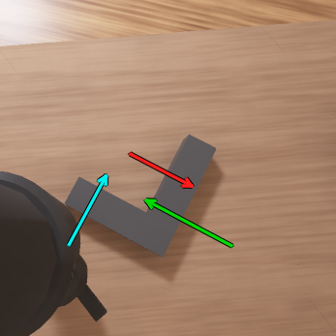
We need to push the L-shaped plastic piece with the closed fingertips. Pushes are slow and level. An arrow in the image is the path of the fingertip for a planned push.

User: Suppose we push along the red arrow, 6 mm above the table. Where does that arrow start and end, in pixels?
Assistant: From (130, 153) to (191, 185)

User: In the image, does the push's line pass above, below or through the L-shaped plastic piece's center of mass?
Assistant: Above it

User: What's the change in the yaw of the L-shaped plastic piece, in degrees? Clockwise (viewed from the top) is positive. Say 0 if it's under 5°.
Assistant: 32
